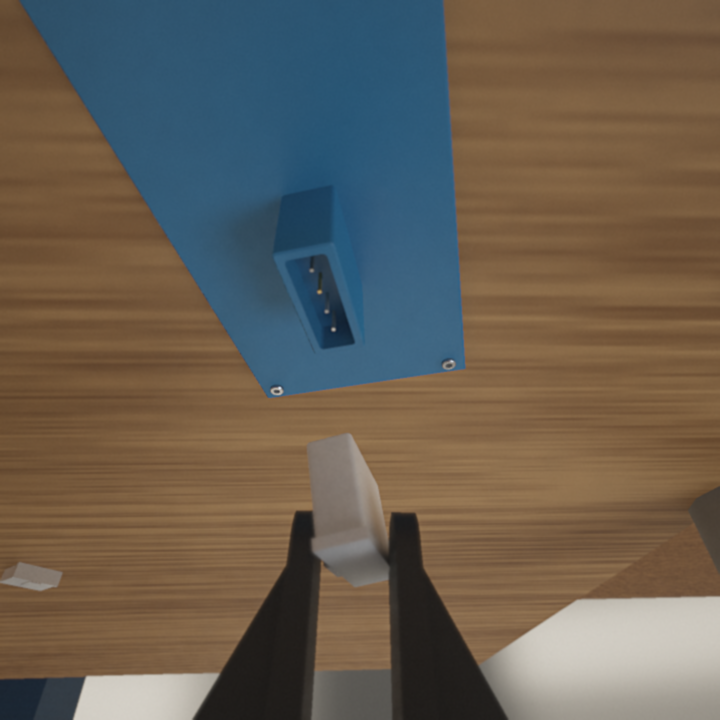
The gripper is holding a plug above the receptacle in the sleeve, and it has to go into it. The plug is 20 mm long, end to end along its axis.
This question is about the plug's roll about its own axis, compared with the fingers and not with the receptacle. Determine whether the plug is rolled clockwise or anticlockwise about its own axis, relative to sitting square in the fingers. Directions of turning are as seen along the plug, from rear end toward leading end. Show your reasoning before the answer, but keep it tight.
Across its leading end, its midline runs from (325, 471) to (365, 461)
Square in the fingers, that would run from (324, 469) to (365, 463)
So it's rolled about 14° anticlockwise
=> anticlockwise
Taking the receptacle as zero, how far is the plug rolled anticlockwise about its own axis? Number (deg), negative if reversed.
+1
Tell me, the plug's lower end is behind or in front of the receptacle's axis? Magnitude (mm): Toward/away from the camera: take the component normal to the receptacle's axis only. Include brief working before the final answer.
Leading end at (345, 466), receptacle at (323, 306)
Gap along the axis ≈ 30.1 mm
Pushed straight in, it lands at (345, 355)
Its miss has a component of 48.6 px away from the viewer
Scale that way ≈ 2.96 px/mm
Offset = 48.6 / 2.96 = 16.4 mm
=> behind, 16.4 mm
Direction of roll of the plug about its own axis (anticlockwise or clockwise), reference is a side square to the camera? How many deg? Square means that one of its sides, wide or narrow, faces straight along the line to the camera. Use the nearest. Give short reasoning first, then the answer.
Across its leading end, its midline runs from (325, 471) to (365, 461)
Square to the camera, that would run from (325, 469) to (365, 463)
So it's rolled about 11° anticlockwise
=> anticlockwise, 11 degrees
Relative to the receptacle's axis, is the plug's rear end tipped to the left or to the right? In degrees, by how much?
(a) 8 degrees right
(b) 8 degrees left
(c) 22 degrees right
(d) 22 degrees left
a
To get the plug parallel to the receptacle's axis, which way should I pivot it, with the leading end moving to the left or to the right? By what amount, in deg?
right, 8 degrees
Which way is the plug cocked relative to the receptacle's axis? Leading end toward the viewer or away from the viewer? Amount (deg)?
toward, 1 degree
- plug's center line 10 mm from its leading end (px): (352, 513)
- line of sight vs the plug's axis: 64 degrees
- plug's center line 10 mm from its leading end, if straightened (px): (345, 513)
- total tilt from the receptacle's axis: 8 degrees
